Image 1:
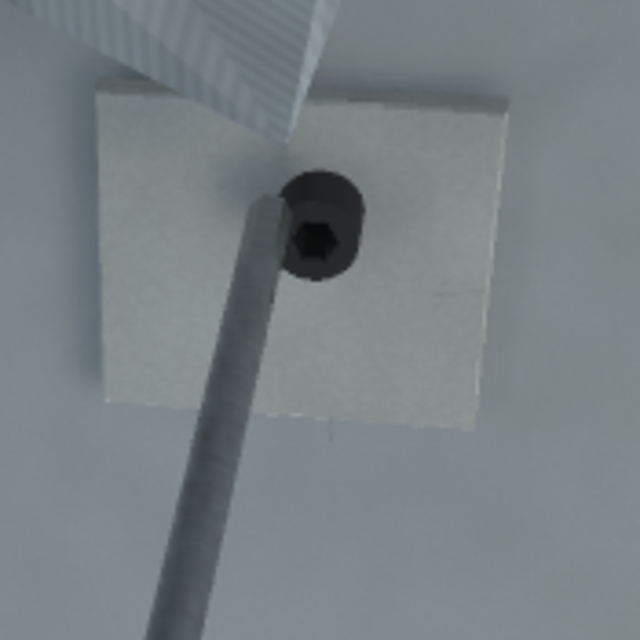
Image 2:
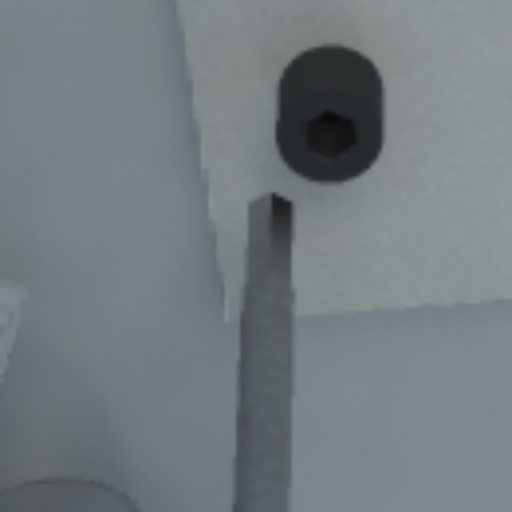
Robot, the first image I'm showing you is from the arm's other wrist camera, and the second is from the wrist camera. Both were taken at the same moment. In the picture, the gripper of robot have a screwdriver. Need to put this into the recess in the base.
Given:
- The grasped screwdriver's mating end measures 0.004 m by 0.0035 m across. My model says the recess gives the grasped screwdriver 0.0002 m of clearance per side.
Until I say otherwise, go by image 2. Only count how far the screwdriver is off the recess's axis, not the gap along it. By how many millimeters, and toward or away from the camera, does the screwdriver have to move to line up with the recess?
4.4 mm toward the camera.
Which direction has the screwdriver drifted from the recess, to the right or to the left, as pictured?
It has drifted to the left.
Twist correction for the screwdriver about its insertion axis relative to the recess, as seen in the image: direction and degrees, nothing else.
counterclockwise 8°
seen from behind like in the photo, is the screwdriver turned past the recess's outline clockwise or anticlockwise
clockwise
